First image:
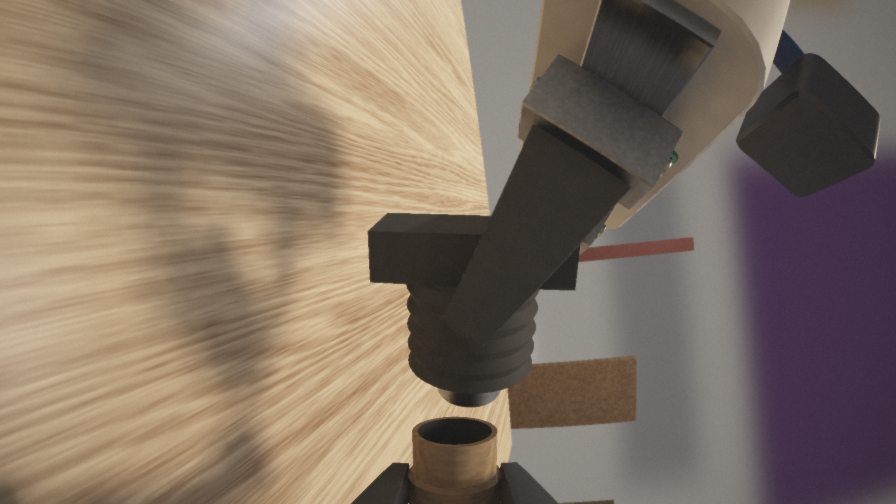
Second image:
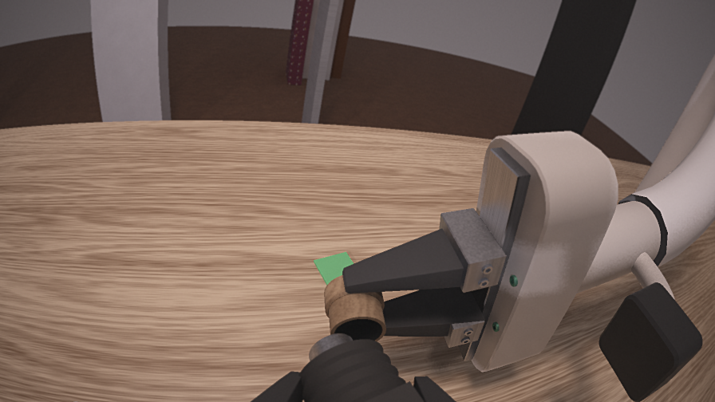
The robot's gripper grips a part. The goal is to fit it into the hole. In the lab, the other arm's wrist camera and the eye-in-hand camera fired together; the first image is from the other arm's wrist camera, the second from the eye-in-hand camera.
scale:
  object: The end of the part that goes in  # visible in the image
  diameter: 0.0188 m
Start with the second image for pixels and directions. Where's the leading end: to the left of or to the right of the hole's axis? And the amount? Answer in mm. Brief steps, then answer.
Leading end at (330, 348), hole at (358, 333)
Gap along the axis ≈ 8.5 mm
Pushed straight in, it lands at (328, 330)
Its miss has a component of 29.1 px to the left
Scale that way ≈ 2.42 px/mm
Offset = 29.1 / 2.42 = 12.0 mm
Answer: 12.0 mm left
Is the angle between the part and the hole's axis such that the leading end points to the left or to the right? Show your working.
Leading end at (330, 348)
20 mm back along its center line: (351, 388)
If it were straight, that would be at (334, 393)
The difference has a component of 18.1 px to the right
At about 2.78 px/mm, that's 18.1 / 2.78 = 6.5 mm
Its tail end leans asin(6.5 / 20) = 19° that way, so its leading end points to the left
Answer: left
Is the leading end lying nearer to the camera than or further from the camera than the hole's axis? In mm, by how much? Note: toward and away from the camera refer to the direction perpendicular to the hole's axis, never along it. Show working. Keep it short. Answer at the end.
The second image: leading end at (330, 348), hole at (358, 333)
The first image: leading end at (469, 389), hole at (454, 430)
Let g be the gap along the axis, d the offset away from the second image's camera, and s the offset to the right in the second image
s ≈ -12.0 mm
In the second image it looks 4.7 mm out along the axis: 0.84 g + 0.55 d + 0.03 s = 4.7
In the first image it looks 4.3 mm across the axis (right is positive): -1.0 d - 0.03 s = 4.3
Solving: g = 8.6 mm, d = -3.9 mm
Answer: 3.9 mm nearer
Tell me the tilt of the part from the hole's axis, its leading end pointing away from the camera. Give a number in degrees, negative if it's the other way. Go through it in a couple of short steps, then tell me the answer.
If it were straight, the part would be seen about 59° from end-on
It's seen about 58° from end-on
Its tail end leans 59 - 58 = 1° nearer to the camera, so its leading end points further from the camera
Answer: +1
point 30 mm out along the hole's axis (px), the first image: (454, 324)
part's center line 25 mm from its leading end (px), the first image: (472, 314)
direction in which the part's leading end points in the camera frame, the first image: [-0.01, 0.96, 0.29]
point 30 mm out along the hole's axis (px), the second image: (367, 397)
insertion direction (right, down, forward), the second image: [-0.11, -0.56, 0.82]
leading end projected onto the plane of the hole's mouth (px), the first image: (468, 416)
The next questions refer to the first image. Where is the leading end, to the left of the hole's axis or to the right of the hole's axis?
right
